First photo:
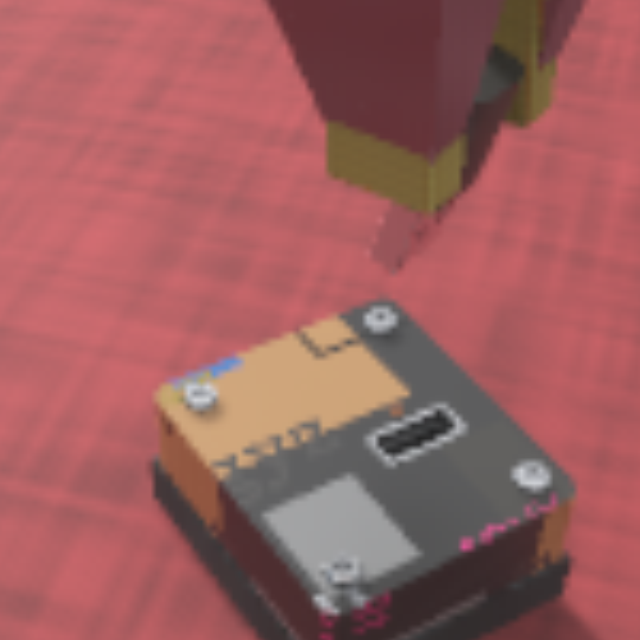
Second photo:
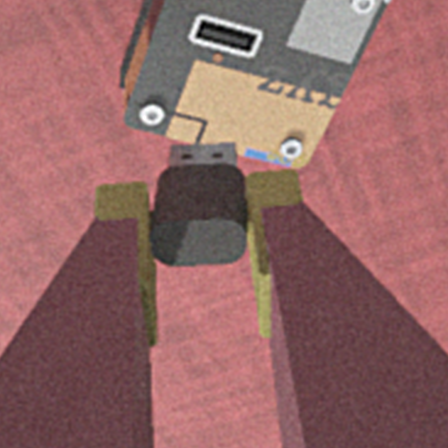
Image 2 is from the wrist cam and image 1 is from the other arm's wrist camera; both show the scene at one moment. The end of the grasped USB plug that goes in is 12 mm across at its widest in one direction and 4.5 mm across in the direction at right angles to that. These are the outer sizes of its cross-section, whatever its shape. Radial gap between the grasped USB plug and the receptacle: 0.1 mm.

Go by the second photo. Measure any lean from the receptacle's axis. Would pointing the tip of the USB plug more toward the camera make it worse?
No
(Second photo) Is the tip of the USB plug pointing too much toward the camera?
No
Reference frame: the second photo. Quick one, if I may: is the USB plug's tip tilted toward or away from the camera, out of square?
Away
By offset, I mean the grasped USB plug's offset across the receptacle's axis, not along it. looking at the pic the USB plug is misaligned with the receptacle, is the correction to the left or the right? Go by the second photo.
to the right
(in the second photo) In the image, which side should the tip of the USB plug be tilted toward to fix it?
Left
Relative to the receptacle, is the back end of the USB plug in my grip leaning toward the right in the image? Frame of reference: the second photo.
No
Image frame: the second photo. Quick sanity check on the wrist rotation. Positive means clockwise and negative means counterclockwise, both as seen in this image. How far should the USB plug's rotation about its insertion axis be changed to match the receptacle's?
22°
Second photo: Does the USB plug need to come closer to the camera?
Yes.
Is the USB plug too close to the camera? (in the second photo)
No.
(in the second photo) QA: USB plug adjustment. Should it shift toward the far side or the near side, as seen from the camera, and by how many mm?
Near side, 8 mm
